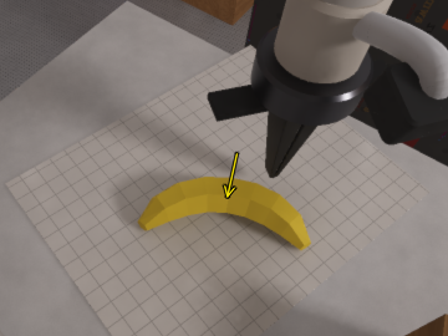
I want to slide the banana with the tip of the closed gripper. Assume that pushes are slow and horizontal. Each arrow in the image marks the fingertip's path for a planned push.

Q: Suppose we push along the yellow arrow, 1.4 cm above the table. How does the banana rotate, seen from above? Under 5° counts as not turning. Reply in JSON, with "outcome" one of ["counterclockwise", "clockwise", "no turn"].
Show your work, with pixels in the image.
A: The push goes from (237, 153) to (227, 196).
In the image, it goes mostly down.
The center of mass is at (226, 203).
The push's line passes through the center of mass.
Pushing down, through the center of mass, slides it with almost no turn.
Answer: {"outcome": "no turn"}
